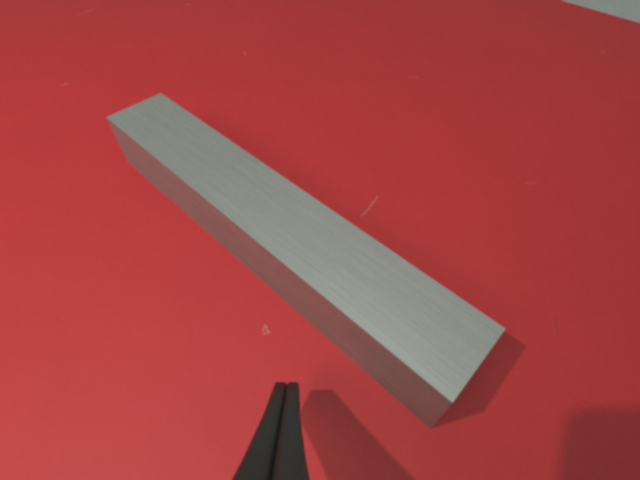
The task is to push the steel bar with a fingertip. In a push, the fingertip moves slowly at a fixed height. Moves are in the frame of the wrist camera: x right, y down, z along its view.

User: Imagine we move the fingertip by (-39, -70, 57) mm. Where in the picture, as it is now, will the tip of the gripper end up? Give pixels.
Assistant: (212, 194)

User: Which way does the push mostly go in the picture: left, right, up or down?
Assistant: up

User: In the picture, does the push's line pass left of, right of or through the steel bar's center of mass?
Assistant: Left of it

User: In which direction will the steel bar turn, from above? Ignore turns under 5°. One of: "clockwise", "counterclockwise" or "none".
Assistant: clockwise
